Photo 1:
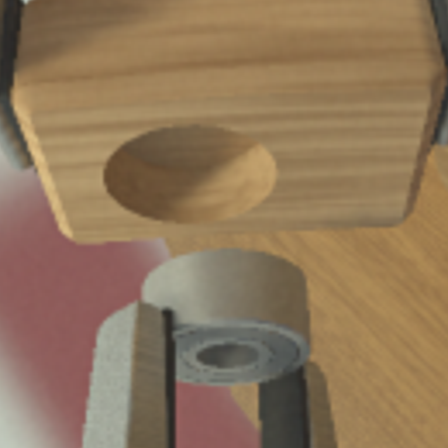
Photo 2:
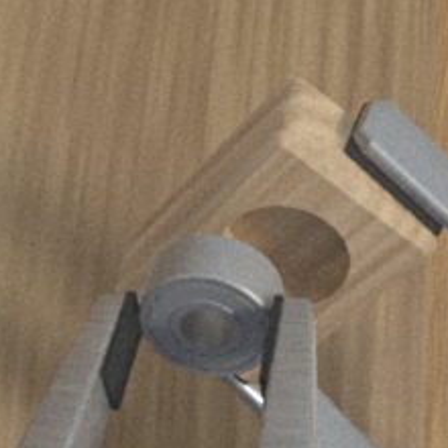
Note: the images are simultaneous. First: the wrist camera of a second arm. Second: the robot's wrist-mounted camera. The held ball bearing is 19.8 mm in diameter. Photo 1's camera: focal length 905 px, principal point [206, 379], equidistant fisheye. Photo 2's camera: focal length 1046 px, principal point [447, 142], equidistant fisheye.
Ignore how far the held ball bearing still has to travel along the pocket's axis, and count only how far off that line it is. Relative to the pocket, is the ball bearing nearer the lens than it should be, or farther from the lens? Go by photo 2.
Nearer
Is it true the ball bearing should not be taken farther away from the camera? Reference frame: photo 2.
No
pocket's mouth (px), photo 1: [190, 178]
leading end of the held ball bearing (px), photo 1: [225, 288]
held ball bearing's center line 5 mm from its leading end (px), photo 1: [226, 326]
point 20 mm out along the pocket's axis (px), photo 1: [194, 330]
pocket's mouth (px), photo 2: [284, 258]
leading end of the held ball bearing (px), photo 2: [216, 287]
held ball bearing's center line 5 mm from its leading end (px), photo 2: [211, 310]
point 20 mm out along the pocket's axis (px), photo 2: [267, 350]
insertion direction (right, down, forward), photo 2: [0.00, -0.56, 0.83]
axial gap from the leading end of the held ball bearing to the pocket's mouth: 10.7 mm
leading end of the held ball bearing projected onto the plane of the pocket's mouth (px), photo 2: [228, 240]
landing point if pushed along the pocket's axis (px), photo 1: [221, 213]
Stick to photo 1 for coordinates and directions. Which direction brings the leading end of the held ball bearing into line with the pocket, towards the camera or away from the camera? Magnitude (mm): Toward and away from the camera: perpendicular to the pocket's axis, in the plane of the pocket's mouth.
towards, 8.2 mm
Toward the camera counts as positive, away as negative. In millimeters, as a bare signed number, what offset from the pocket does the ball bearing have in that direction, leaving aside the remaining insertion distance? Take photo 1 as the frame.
-8.2
